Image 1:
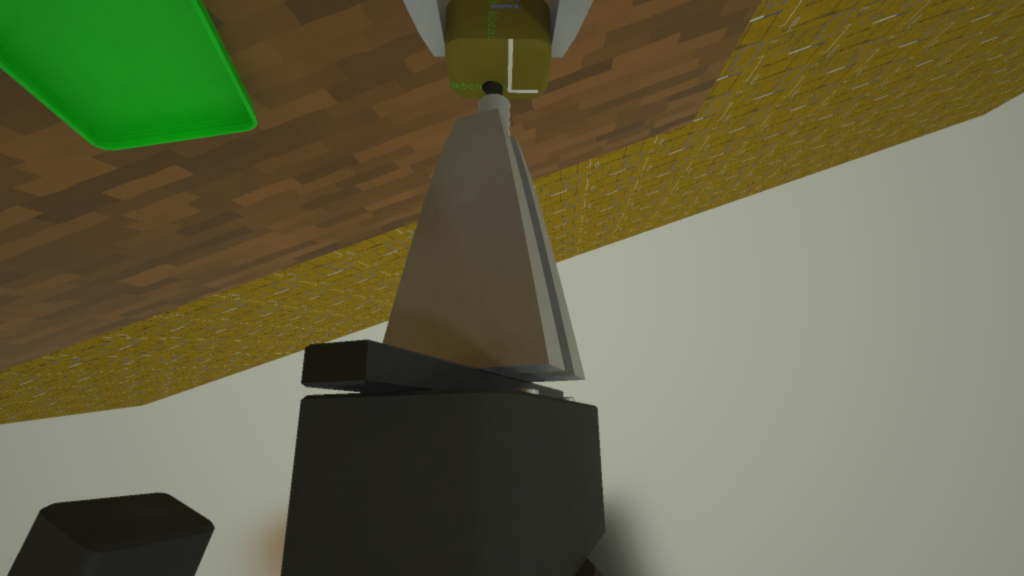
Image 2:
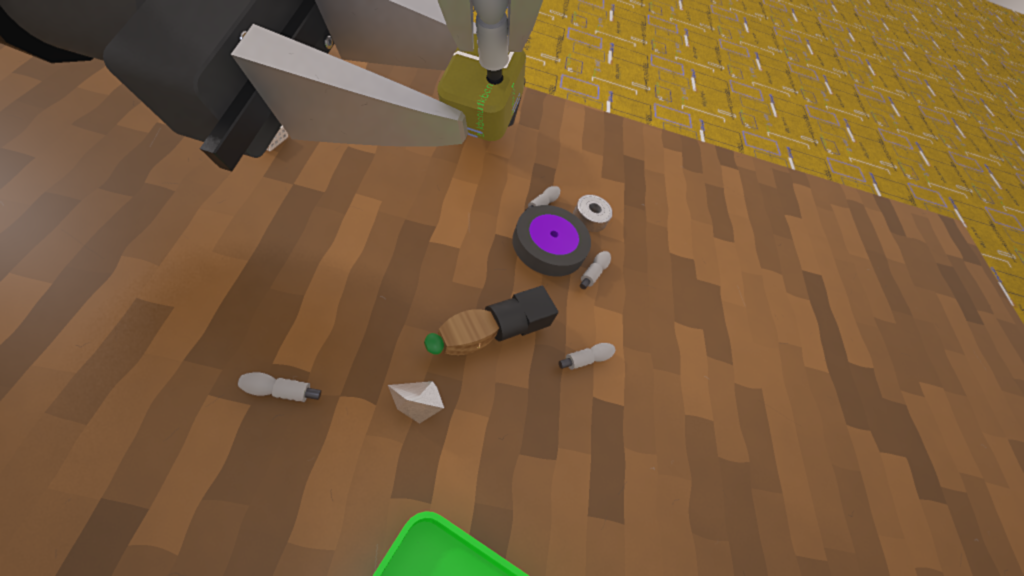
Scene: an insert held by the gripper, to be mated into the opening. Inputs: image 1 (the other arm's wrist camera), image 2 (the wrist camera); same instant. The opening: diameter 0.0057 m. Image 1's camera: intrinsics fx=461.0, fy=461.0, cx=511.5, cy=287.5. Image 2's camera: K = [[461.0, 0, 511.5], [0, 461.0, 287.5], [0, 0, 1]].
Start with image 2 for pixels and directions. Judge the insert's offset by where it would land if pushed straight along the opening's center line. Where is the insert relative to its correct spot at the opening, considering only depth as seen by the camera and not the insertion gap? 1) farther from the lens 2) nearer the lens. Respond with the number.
1

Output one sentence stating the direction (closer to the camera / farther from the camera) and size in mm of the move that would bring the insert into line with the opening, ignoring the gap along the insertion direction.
Move it 1.1 mm closer to the camera.

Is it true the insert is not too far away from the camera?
No

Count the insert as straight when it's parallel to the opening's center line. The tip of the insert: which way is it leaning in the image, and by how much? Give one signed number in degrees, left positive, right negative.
-2.4°
